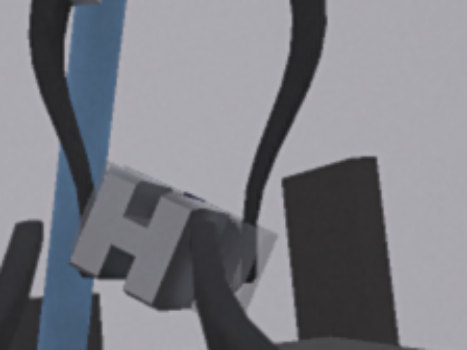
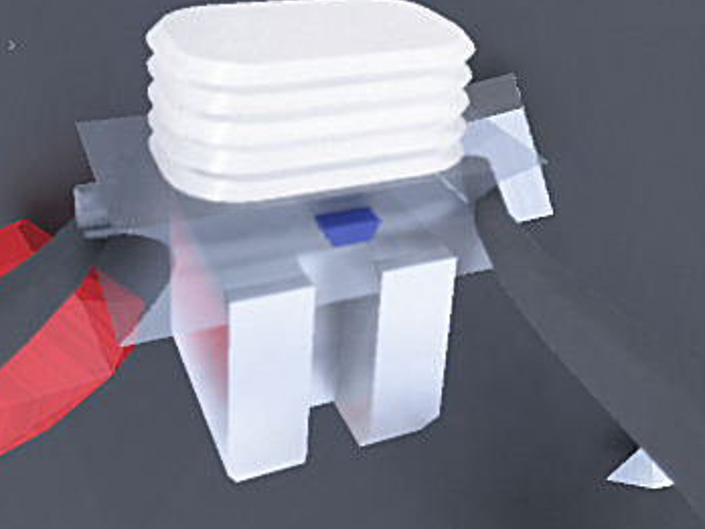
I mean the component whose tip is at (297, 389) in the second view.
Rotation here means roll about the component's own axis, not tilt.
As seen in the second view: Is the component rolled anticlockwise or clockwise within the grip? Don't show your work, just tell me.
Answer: anticlockwise

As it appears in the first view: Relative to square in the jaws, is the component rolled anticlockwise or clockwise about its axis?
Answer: clockwise

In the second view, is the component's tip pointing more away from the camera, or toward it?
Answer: away
